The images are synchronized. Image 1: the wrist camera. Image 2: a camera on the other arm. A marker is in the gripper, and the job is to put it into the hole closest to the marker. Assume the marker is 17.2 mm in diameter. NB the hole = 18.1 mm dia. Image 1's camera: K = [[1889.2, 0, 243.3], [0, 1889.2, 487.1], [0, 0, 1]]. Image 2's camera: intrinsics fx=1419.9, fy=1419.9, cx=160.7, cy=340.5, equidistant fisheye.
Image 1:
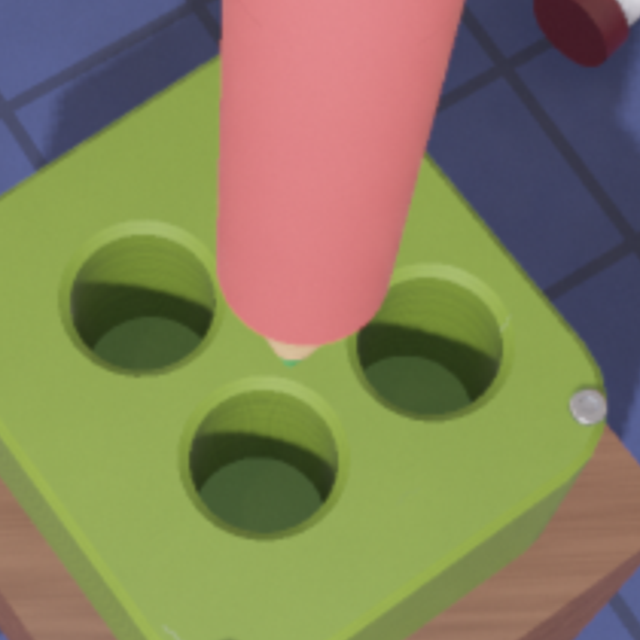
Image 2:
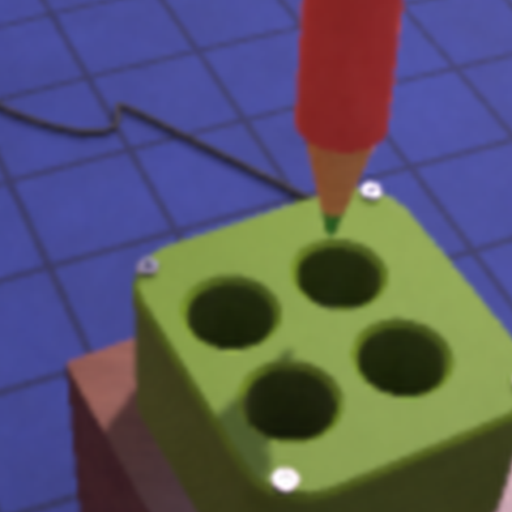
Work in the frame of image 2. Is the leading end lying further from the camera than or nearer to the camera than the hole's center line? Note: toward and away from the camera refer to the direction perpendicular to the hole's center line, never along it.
Nearer

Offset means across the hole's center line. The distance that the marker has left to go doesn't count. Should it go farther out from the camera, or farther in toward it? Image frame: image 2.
Farther out from the camera, 6 mm.
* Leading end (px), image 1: [290, 359]
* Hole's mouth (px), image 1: [264, 457]
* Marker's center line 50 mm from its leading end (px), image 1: [318, 166]
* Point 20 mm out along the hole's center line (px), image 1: [268, 403]
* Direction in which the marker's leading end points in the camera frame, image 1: [-0.02, 0.27, 0.96]
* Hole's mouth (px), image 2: [339, 273]
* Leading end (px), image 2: [330, 233]
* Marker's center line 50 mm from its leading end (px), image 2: [350, 25]
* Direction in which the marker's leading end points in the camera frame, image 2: [0.01, 0.67, 0.75]
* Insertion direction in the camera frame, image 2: [0.00, 0.66, 0.75]
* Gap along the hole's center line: 17 mm
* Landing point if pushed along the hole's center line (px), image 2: [323, 293]
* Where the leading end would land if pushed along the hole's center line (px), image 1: [285, 408]
